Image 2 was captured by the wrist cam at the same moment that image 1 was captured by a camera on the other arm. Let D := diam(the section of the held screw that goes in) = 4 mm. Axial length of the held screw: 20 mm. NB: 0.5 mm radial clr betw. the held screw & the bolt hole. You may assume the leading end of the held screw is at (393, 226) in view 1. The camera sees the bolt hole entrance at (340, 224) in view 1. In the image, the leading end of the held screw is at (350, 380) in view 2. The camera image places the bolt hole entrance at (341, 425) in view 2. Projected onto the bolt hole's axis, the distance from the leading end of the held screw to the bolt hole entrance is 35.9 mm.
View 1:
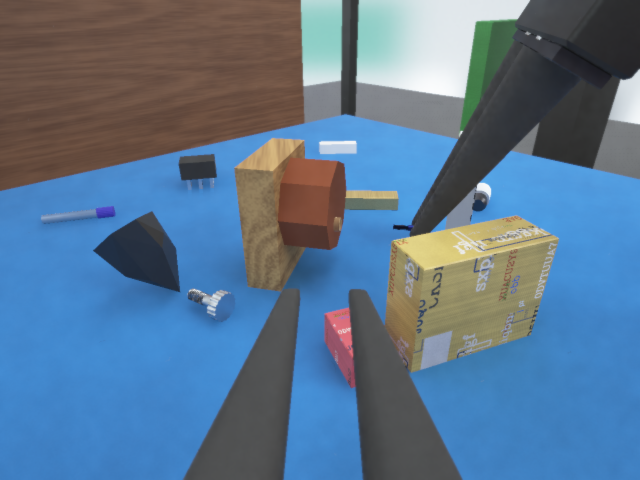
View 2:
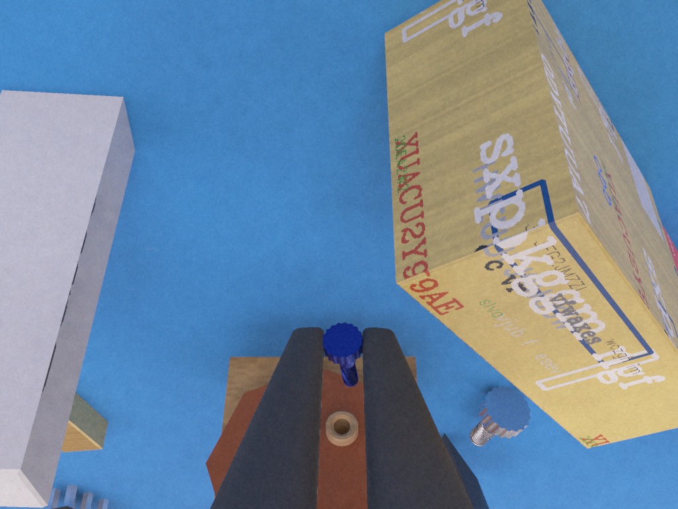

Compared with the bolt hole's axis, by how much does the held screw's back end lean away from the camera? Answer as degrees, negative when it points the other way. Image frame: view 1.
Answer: 5
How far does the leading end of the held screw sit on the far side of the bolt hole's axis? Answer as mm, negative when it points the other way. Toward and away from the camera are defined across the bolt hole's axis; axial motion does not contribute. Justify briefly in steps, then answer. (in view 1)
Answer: View 1: tip at (393, 226), bolt hole at (340, 224)
View 2: tip at (350, 380), bolt hole at (341, 425)
Let g be the gap along the axis, d the offset away from view 1's camera, and s the offset downward in view 1
s ≈ -2.0 mm
In view 1 it looks 34.6 mm out along the axis: 0.98 g + 0.18 d = 34.6
In view 2 it looks 2.7 mm across the axis (right is positive): -0.87 d + 0.49 s = 2.7
Solving: g = 36.1 mm, d = -4.2 mm
So: -4.2
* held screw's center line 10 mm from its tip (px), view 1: (408, 227)
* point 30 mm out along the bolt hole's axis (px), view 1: (384, 229)
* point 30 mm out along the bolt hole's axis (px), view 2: (340, 378)
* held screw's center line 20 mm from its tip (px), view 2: (342, 340)
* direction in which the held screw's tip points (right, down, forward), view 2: [0.11, 0.60, 0.79]
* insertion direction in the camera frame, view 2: [0.02, 0.60, 0.80]
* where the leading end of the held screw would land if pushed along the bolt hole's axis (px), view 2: (351, 437)
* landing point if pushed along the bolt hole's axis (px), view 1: (339, 221)
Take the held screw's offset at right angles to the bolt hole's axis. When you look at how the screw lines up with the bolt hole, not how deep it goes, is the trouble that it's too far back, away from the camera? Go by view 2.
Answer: No
